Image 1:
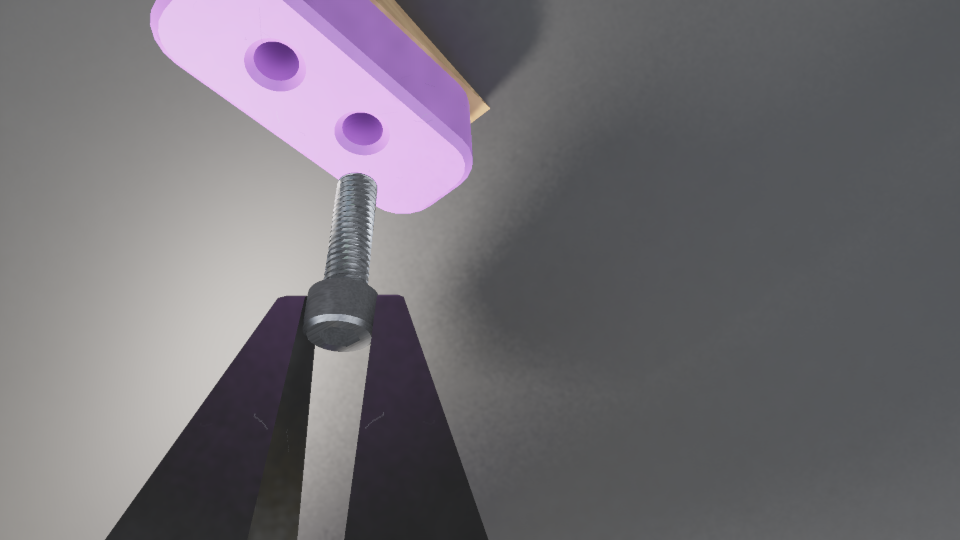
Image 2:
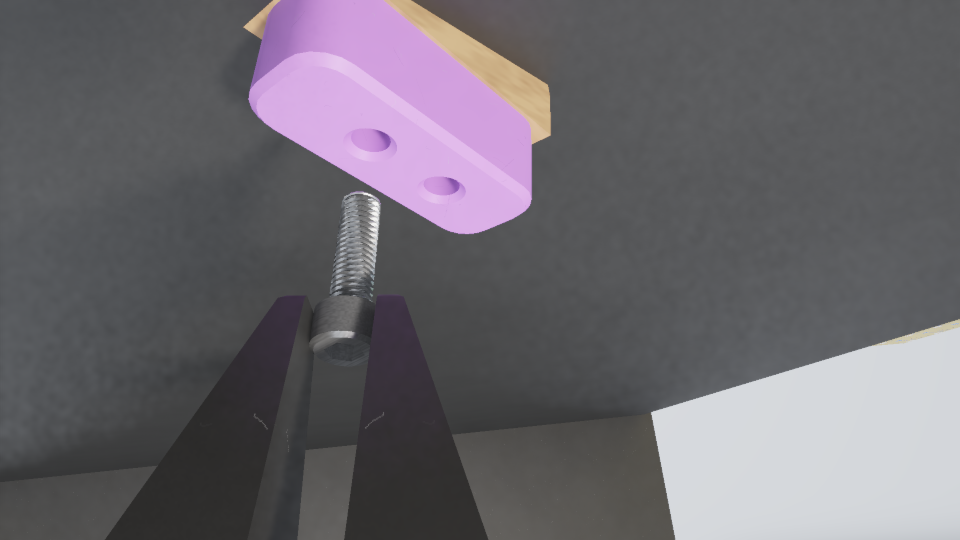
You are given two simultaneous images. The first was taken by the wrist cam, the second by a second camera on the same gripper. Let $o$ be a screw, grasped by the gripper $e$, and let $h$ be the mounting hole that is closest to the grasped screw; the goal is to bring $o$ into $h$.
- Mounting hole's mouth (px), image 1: (362, 133)
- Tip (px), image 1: (357, 185)
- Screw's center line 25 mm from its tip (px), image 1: (339, 333)
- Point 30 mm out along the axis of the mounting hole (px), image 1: (347, 275)
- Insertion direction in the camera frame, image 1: [-0.05, -0.74, 0.67]
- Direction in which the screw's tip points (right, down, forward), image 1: [-0.01, -0.82, 0.57]
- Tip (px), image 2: (361, 203)
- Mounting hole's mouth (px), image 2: (370, 145)
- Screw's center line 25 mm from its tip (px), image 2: (344, 348)
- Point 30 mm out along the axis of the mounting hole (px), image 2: (348, 316)
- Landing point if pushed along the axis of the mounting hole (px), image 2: (369, 142)
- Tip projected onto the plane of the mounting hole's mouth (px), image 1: (362, 137)
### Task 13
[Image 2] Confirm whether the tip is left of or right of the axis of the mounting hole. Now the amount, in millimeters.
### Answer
Left, 0.2 mm
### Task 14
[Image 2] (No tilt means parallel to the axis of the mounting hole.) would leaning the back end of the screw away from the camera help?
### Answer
yes
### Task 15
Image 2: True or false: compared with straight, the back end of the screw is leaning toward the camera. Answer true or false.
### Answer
true
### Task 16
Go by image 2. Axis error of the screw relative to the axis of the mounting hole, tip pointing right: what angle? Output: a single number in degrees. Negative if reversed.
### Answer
-1
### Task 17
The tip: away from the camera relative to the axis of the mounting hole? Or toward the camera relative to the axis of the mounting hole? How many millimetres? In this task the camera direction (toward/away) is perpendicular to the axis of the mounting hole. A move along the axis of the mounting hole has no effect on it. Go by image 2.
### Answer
Toward, 0.7 mm
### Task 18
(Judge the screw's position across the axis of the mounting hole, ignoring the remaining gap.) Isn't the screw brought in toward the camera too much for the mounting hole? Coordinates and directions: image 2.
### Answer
Yes
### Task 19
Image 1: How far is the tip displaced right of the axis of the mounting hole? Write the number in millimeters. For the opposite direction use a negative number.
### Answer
0.1
